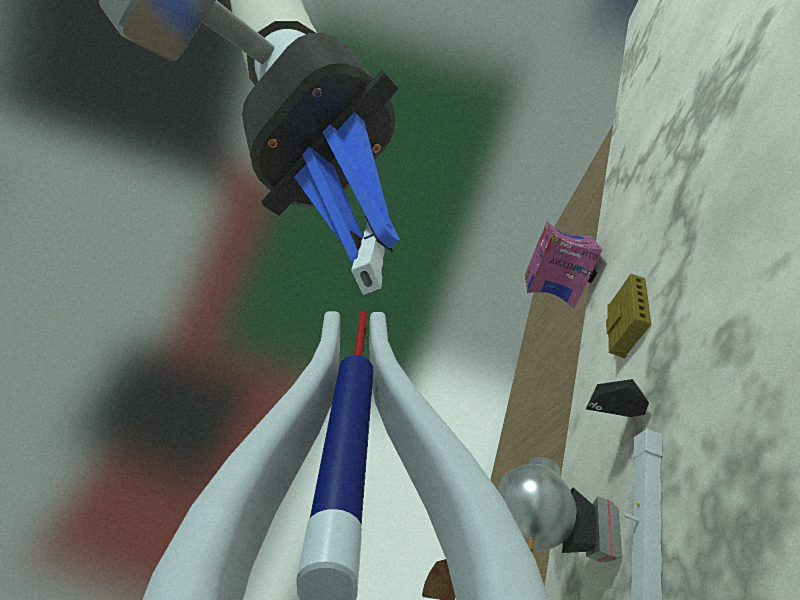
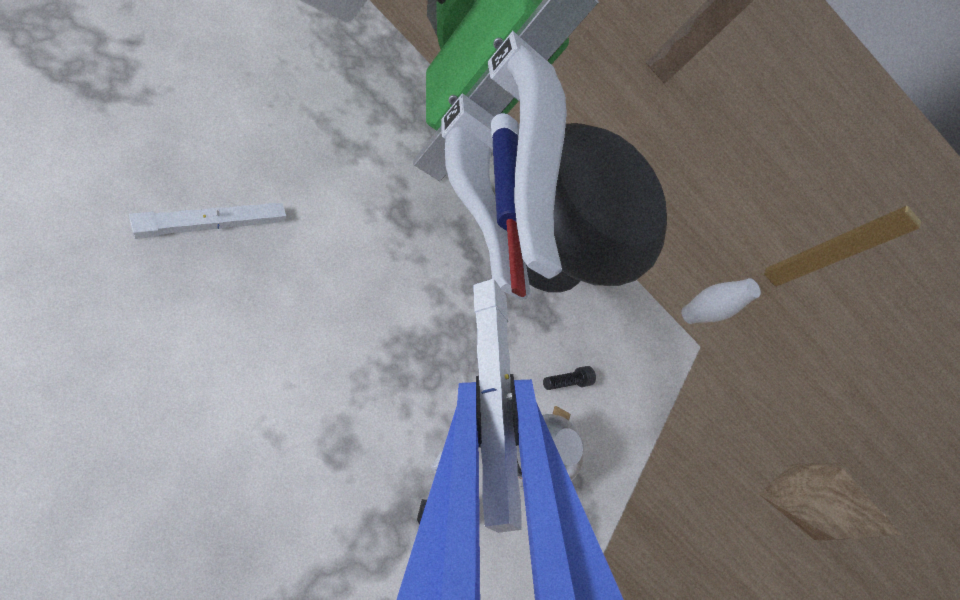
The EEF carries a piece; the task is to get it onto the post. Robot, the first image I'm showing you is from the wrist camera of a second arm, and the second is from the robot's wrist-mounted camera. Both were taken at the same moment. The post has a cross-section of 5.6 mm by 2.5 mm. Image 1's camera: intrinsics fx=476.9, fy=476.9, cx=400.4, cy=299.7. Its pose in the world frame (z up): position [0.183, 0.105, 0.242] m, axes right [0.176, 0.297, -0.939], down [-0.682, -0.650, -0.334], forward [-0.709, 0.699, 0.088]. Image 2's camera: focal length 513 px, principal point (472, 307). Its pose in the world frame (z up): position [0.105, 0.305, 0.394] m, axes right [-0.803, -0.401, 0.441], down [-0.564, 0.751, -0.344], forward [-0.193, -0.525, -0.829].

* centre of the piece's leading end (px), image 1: (366, 279)
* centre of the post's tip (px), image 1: (363, 318)
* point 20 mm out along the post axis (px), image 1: (367, 292)
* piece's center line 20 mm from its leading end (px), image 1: (370, 259)
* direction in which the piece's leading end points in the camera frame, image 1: [-0.01, 0.40, -0.92]
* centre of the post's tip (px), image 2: (518, 292)
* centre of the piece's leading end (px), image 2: (490, 290)
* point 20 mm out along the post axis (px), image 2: (523, 345)
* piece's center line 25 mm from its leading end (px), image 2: (494, 362)
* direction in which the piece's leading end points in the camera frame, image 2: [-0.03, -0.82, 0.57]
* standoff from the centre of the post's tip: 4.8 mm
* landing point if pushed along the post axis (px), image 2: (489, 278)
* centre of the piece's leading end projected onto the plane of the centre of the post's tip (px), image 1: (365, 285)
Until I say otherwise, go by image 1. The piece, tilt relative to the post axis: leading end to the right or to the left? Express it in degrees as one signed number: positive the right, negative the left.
-1
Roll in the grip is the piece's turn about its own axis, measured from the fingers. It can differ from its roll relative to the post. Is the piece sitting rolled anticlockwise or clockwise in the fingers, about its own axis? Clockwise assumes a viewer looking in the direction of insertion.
anticlockwise
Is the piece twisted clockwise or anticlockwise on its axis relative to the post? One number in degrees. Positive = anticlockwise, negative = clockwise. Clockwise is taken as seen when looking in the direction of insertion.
-25
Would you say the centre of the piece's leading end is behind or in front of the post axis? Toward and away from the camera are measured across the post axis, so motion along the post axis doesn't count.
in front
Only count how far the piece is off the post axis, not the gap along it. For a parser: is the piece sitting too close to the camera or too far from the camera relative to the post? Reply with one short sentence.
It is too close to the camera.
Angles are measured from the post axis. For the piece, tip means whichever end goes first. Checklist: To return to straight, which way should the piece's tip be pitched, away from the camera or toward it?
The tip should be pitched 2° away from the camera.
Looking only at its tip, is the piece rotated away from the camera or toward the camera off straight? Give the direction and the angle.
Toward the camera, 2°
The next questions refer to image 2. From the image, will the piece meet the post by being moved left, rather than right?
No
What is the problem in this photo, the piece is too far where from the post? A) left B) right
A
